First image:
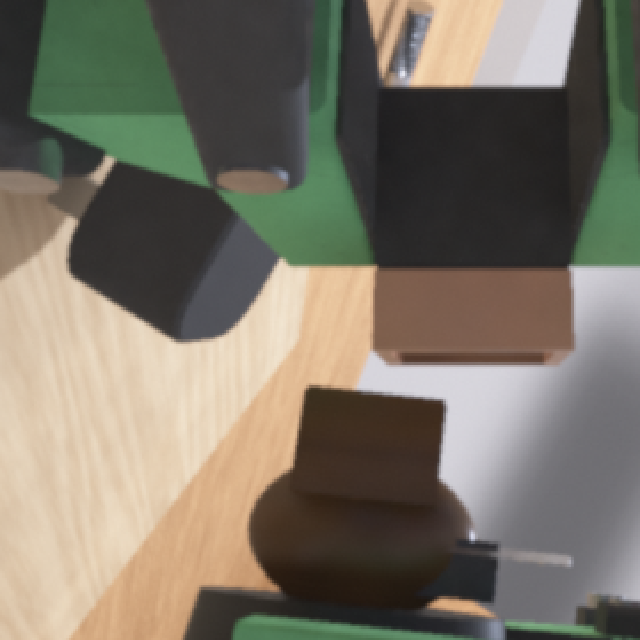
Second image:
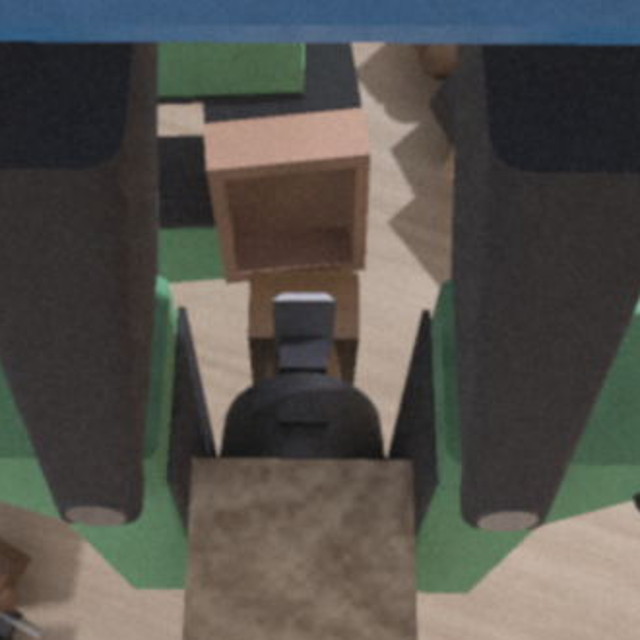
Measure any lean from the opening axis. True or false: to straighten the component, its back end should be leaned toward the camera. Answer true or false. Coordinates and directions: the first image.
false
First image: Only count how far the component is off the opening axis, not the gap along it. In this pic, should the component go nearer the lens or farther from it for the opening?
Nearer
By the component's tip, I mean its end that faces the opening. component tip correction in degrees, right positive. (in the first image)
-6
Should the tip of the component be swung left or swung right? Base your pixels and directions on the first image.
It should be swung left.
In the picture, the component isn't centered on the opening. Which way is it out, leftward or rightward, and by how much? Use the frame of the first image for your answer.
Leftward, 8.7 mm
